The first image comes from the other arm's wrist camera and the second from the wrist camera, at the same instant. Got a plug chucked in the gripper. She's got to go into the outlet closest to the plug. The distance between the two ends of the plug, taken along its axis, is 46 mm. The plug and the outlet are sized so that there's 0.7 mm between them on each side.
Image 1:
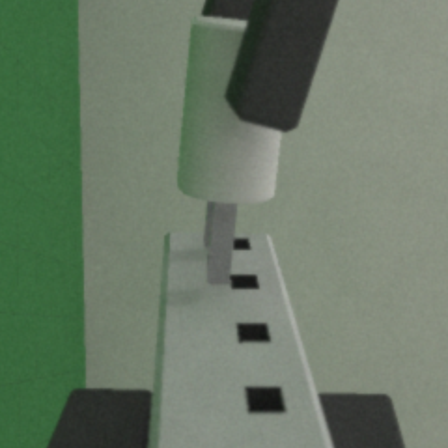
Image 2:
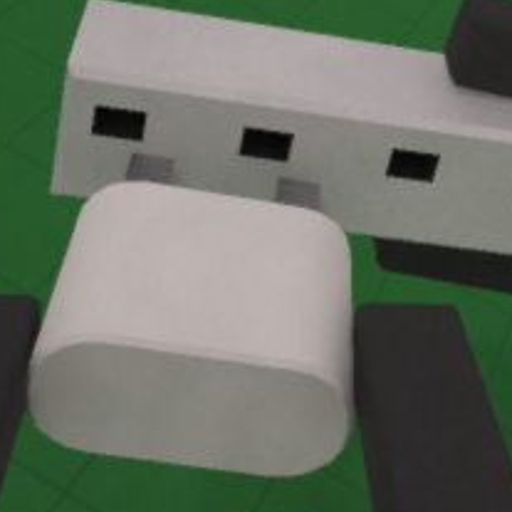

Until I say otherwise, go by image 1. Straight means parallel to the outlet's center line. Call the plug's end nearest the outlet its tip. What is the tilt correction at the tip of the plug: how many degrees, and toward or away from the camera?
3° away from the camera

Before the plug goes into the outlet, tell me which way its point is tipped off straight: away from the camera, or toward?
Toward

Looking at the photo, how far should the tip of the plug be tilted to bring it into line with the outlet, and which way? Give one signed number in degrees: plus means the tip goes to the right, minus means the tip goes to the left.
3°

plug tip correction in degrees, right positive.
3

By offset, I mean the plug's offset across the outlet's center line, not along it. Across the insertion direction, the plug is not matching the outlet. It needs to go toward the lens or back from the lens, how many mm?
Back from the lens, 6.1 mm.

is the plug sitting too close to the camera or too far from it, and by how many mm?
too close to the camera, 6.1 mm

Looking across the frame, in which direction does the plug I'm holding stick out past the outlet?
To the left.
